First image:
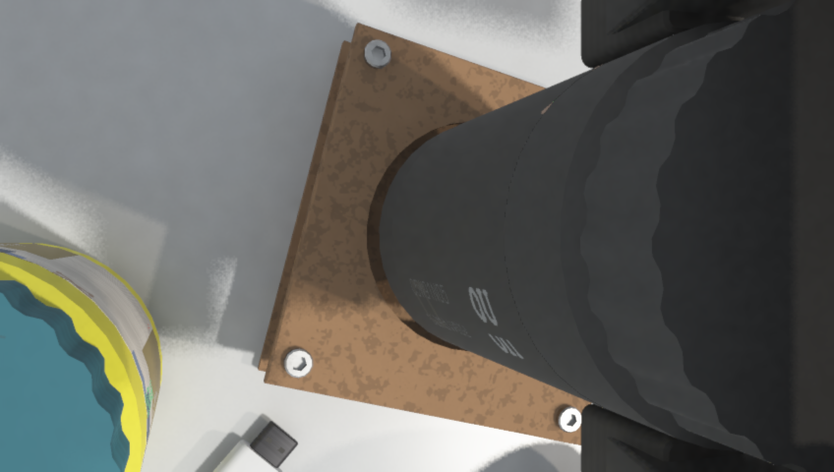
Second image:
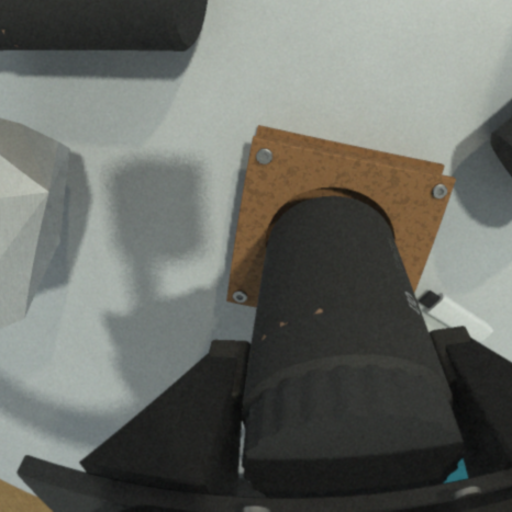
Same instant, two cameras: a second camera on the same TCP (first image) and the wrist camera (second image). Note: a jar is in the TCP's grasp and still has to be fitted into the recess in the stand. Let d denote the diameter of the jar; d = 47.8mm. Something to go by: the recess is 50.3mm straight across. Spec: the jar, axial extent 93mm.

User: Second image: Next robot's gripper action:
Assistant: It's lined up and straight, so slide it straight in.
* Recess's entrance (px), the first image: (478, 236)
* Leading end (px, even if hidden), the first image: (485, 236)
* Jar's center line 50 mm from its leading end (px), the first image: (612, 236)
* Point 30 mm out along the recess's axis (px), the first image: (540, 236)
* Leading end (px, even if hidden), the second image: (330, 250)
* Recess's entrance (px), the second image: (330, 246)
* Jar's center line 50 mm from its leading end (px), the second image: (339, 341)
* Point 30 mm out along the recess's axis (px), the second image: (335, 293)
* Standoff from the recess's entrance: 3.4 mm
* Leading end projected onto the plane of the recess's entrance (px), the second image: (330, 246)
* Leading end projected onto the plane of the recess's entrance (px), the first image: (479, 236)
